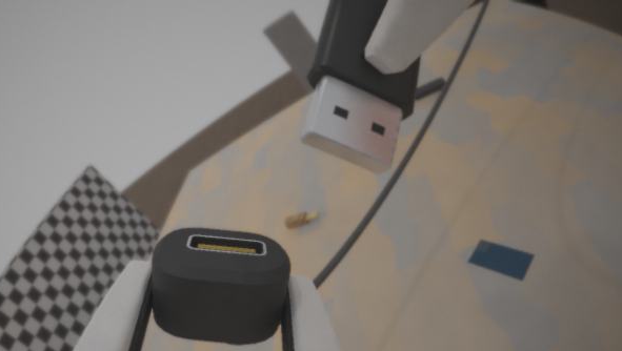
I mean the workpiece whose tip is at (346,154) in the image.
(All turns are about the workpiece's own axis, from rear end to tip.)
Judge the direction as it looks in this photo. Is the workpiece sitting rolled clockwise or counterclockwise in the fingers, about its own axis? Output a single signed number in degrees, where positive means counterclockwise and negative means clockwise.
3.6

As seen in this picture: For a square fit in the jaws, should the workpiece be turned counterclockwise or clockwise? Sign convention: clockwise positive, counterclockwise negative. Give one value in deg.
3.6
